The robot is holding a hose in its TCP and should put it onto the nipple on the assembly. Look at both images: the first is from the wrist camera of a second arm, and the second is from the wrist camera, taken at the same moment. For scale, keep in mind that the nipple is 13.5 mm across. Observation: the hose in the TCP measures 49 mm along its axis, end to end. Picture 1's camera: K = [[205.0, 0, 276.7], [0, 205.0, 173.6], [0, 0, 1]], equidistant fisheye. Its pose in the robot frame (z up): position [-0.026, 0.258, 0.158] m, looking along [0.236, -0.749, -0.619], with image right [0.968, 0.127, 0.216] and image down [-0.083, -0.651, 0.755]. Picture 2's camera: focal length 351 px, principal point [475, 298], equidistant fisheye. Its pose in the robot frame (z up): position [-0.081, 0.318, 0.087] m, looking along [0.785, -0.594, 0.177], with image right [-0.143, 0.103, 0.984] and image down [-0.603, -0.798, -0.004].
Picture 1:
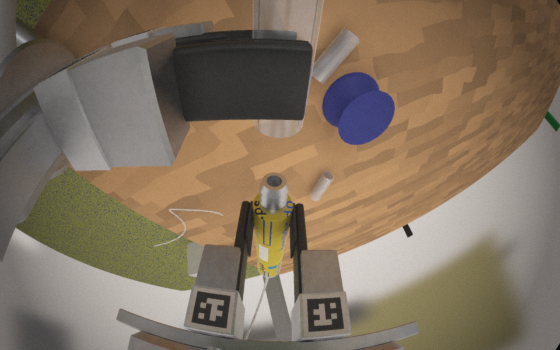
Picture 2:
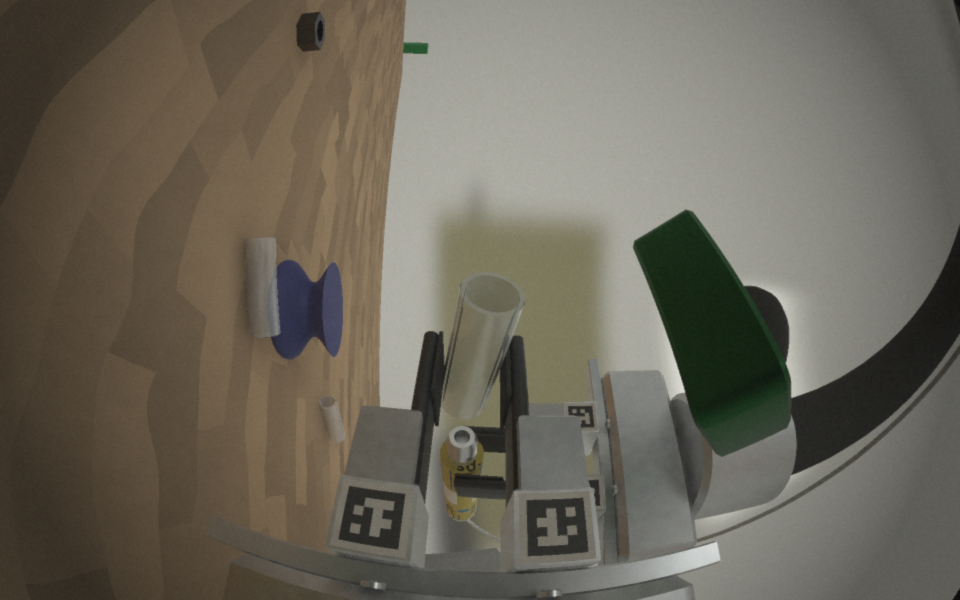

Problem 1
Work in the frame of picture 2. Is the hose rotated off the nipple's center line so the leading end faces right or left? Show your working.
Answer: Leading end at [462, 399]
30 mm back along its center line: [478, 343]
If it were straight, that would be at [463, 341]
The difference has a component of 15.0 px right
At about 3.53 px/mm, that's 15.0 / 3.53 = 4.2 mm
Its back end leans asin(4.2 / 30) = 8° that way, so its leading end points left
Answer: left
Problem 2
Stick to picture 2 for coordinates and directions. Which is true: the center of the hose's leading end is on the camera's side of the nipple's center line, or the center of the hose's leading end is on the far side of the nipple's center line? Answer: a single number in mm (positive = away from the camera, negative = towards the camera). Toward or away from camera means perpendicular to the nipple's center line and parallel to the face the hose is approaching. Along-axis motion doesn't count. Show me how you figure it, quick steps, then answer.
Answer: Picture 2: leading end at [462, 399], nipple at [462, 436]
Picture 1: leading end at [278, 121], nipple at [274, 180]
Let g be the gap along the axis, d the offset away from picture 2's camera, and s the offset to the right in picture 2
s ≈ 0.0 mm
In picture 2 it looks 13.3 mm out along the axis: 0.45 g + 0.89 d = 13.3
In picture 1 it looks 19.9 mm out along the axis: 0.68 g + 0.09 d - 0.73 s = 19.9
Solving: g = 29.2 mm, d = 0.2 mm
Answer: 0.2
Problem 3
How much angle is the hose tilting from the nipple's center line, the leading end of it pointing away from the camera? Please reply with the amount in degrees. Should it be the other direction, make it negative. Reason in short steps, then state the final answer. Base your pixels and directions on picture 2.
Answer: If it were straight, the hose would be seen about 33° from end-on
It's seen about 33° from end-on
Its back end leans 33 - 33 = 0°
Answer: 0
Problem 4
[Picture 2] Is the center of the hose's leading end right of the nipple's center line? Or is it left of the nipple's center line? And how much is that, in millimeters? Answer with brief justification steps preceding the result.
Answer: Leading end at [462, 399], nipple at [462, 436]
Gap along the axis ≈ 29.4 mm
Pushed straight on, it lands at [462, 436]
Its miss has a component of 0.0 px right
Scale that way ≈ 2.42 px/mm
Offset = 0.0 / 2.42 = 0.0 mm
Answer: 0.0 mm
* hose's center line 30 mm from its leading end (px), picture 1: [285, 33]
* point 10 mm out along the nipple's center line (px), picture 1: [275, 163]
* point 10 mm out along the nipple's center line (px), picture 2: [462, 425]
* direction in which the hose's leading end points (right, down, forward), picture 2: [-0.18, 0.74, 0.65]
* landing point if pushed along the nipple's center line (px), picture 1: [274, 180]
